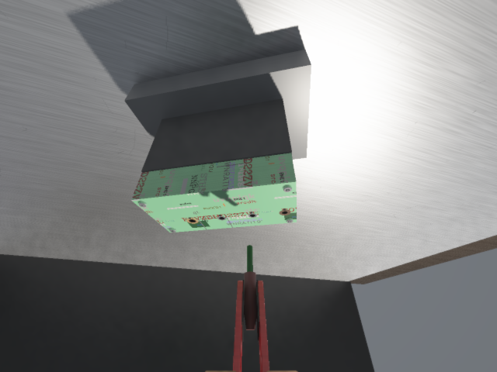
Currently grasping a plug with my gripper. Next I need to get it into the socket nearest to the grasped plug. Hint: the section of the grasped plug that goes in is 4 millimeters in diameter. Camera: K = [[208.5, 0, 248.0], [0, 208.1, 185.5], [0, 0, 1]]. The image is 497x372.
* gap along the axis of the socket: 2.41 cm
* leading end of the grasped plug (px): [249, 245]
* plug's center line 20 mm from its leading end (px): [250, 276]
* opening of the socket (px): [252, 215]
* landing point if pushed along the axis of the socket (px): [249, 214]
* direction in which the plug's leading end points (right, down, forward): [-0.01, -0.81, 0.59]
